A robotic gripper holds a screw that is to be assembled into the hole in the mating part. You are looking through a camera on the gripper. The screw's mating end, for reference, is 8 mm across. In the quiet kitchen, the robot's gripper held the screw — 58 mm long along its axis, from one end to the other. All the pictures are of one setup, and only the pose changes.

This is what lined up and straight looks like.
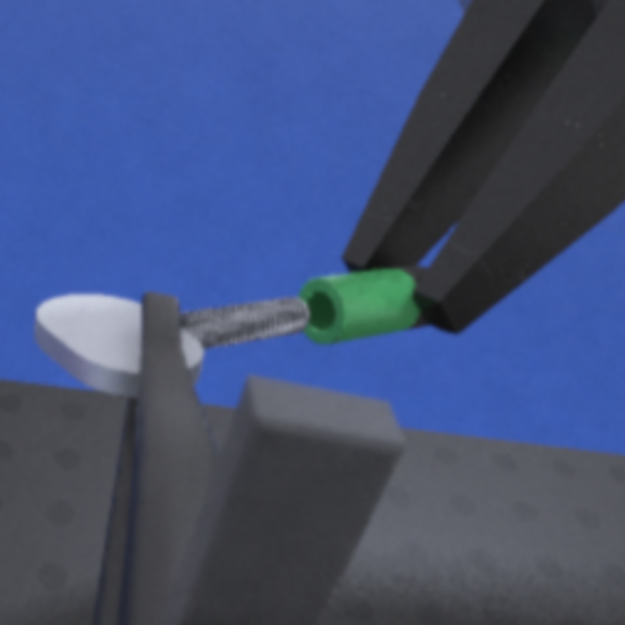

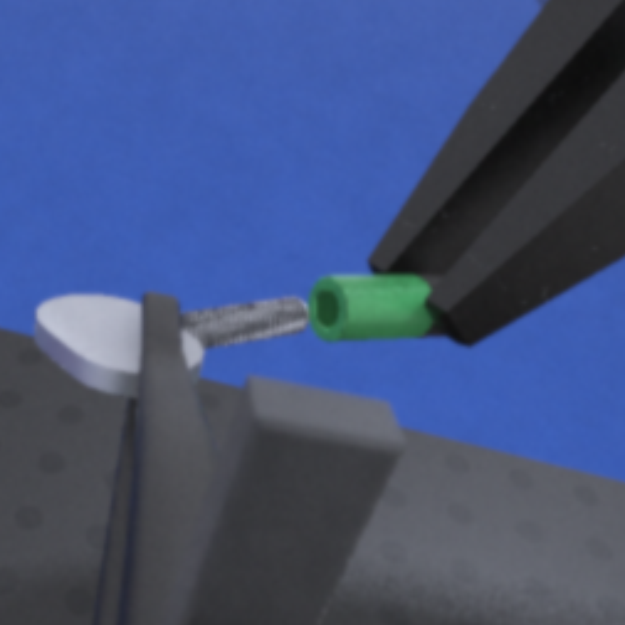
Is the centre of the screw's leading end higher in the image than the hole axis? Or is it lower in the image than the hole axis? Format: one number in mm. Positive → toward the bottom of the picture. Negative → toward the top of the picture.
1.2
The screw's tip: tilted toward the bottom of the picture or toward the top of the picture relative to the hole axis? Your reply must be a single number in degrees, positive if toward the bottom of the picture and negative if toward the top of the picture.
-5
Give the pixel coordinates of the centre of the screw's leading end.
x=296, y=315
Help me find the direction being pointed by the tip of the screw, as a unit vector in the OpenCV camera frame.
[0.82, -0.11, 0.57]
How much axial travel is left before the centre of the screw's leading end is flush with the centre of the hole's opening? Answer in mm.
12.1 mm

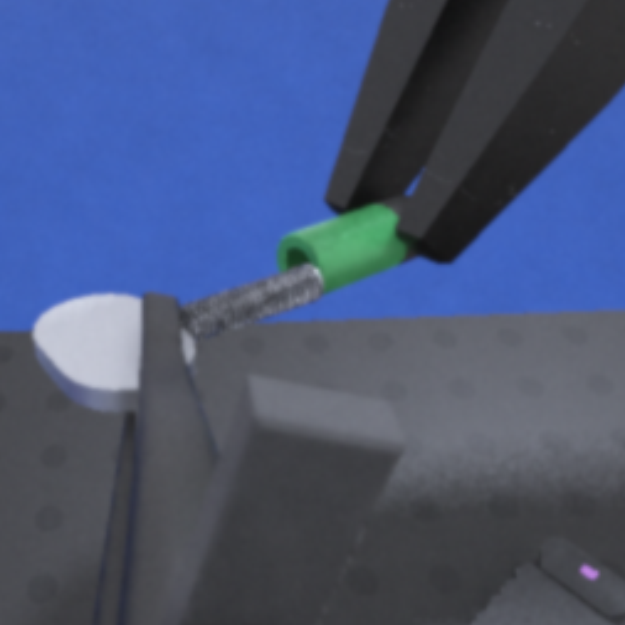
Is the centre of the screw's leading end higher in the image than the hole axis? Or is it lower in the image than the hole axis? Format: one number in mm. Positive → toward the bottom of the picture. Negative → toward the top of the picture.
3.9
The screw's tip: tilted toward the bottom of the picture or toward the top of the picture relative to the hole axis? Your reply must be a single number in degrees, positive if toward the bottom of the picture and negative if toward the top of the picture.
2
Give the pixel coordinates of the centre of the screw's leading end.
x=312, y=282
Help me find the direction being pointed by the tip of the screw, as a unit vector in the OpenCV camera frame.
[0.88, -0.28, 0.39]
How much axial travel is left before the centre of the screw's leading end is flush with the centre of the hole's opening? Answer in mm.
2.7 mm

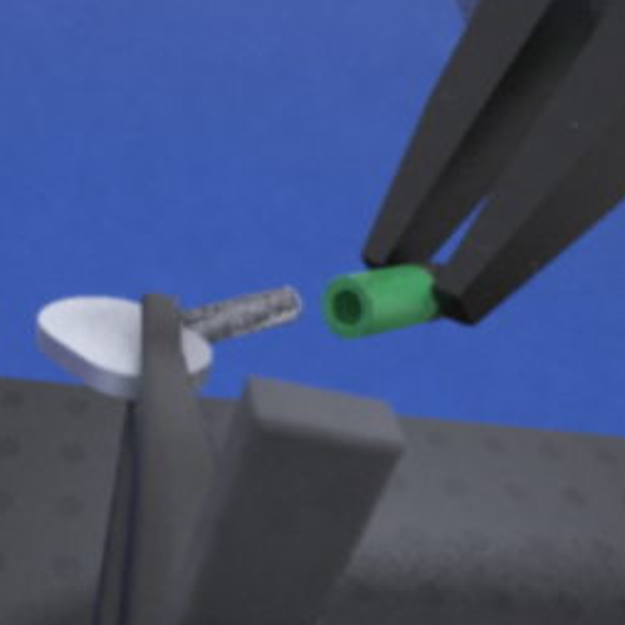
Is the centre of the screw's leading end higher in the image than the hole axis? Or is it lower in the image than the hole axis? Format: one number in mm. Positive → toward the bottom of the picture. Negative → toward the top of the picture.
-3.1
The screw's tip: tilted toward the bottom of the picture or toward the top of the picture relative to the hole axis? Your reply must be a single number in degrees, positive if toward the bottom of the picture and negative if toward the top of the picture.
-3
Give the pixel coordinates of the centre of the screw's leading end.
x=287, y=304
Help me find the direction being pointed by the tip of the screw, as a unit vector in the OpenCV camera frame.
[0.76, -0.17, 0.63]
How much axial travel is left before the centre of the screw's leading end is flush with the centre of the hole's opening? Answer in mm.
18.6 mm

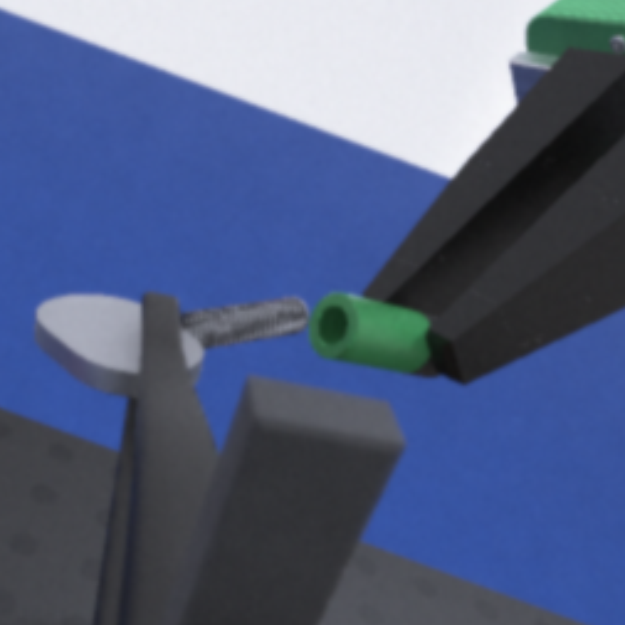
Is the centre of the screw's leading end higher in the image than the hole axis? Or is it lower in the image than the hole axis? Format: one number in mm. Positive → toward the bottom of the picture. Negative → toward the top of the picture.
-0.5
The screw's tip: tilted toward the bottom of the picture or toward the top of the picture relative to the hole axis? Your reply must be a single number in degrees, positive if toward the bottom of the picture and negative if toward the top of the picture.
-15
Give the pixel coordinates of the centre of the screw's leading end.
x=296, y=315
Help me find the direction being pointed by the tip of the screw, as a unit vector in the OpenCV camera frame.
[0.82, -0.11, 0.57]
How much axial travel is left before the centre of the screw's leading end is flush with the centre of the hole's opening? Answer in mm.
9.6 mm

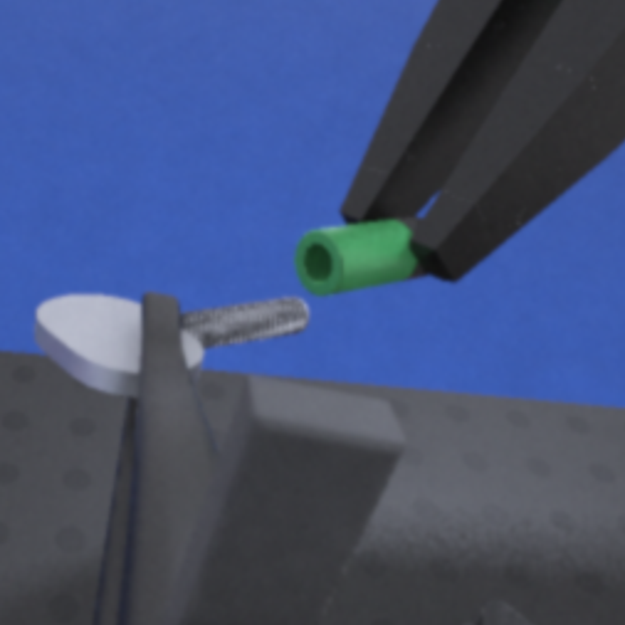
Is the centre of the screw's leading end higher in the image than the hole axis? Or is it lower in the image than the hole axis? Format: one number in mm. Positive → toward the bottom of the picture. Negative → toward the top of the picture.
10.2
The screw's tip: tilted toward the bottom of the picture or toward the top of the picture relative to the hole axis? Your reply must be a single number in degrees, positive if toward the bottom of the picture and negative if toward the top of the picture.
2
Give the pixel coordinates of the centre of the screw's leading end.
x=296, y=315
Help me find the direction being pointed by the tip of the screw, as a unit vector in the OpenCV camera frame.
[0.82, -0.11, 0.57]
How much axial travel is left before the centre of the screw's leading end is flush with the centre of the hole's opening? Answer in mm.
10.2 mm
